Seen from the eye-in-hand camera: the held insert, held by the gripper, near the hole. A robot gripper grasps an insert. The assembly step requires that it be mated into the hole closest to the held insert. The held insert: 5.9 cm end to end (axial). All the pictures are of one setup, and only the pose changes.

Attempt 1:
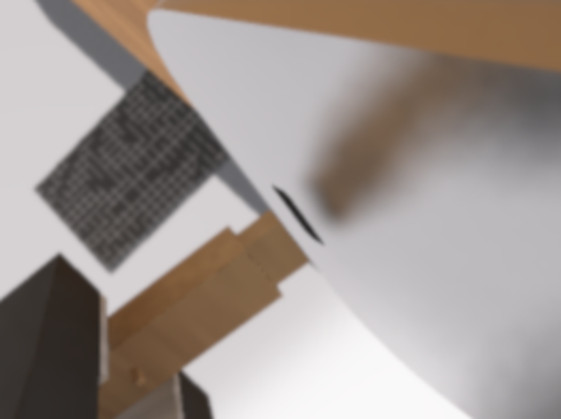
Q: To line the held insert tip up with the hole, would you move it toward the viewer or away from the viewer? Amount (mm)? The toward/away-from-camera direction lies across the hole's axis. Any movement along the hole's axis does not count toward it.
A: away, 1.6 mm
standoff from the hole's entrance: 2.8 mm

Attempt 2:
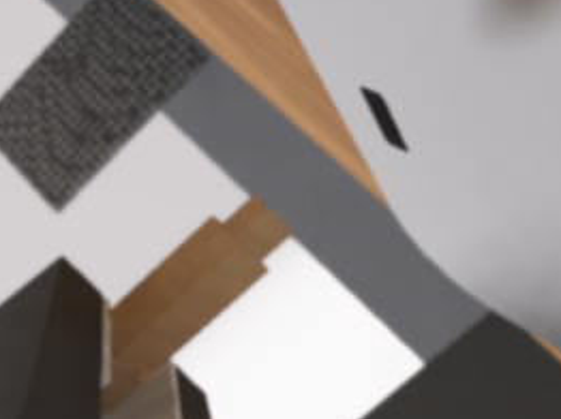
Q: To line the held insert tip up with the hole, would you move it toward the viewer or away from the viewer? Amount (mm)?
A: away, 2.4 mm
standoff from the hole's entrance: 19.3 mm

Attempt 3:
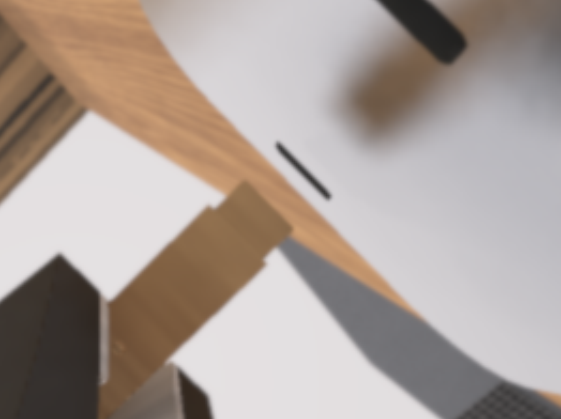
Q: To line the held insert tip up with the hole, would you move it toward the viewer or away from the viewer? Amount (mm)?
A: away, 5.6 mm
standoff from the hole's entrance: 7.6 mm

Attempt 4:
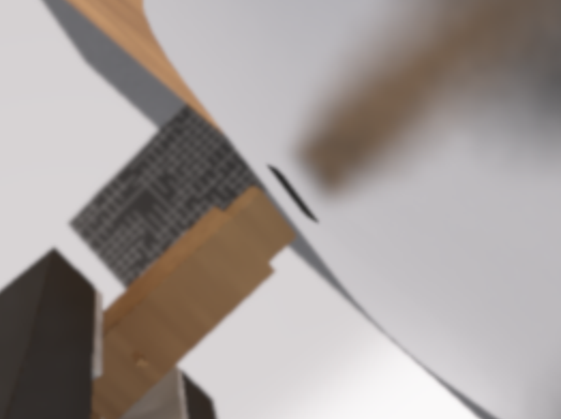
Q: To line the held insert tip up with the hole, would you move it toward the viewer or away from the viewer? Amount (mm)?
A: 0.0 mm
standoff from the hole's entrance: 3.5 mm

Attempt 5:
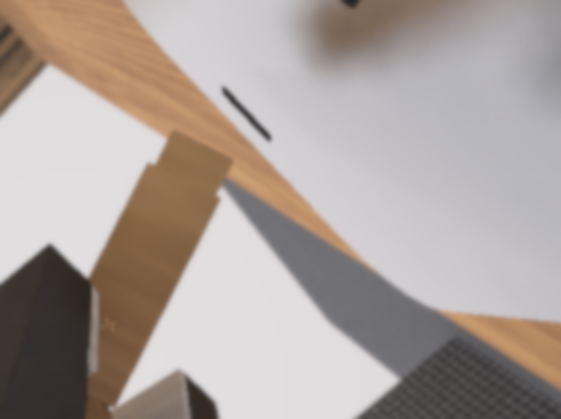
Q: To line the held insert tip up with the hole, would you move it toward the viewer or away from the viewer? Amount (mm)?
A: away, 11.1 mm
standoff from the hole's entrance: 9.9 mm

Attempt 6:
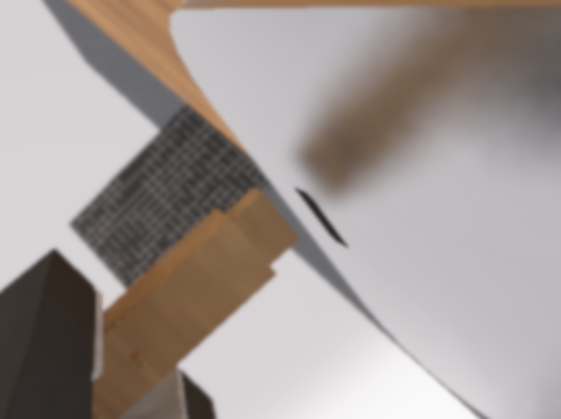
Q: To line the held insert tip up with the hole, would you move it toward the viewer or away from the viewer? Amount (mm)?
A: toward, 2.6 mm
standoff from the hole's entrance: 3.5 mm

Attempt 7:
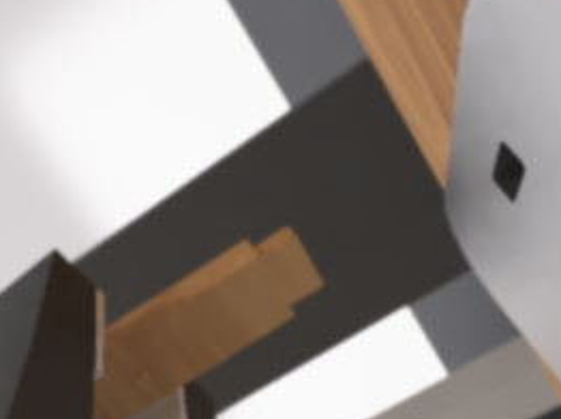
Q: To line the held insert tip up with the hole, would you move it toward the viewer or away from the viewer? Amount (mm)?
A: toward, 1.6 mm
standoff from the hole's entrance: 26.7 mm

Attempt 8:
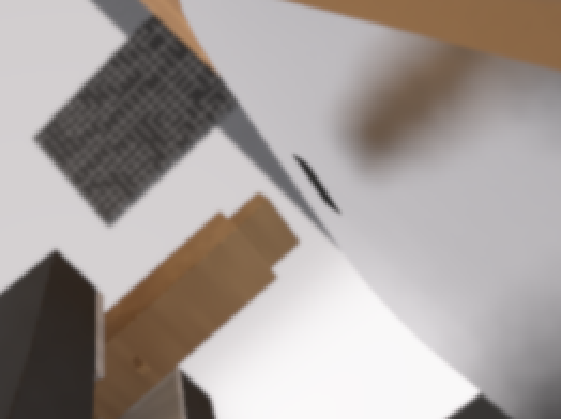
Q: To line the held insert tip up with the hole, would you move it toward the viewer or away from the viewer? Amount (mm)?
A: 0.0 mm
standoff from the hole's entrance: 6.7 mm
